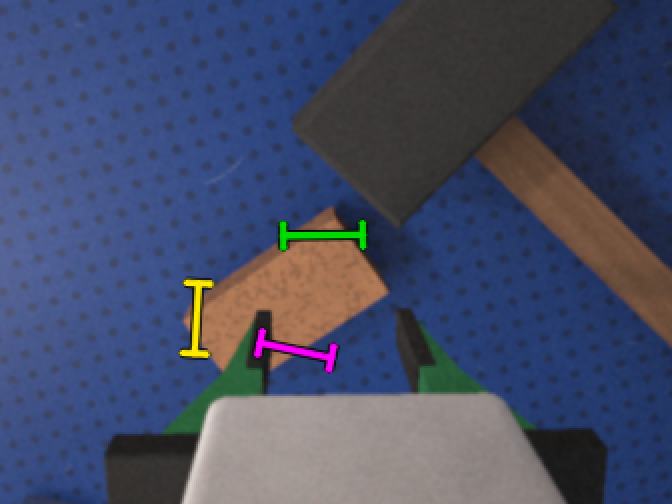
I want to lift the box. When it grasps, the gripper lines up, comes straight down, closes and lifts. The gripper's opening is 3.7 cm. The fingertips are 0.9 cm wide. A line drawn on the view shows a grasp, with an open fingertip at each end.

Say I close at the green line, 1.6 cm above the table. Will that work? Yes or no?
No
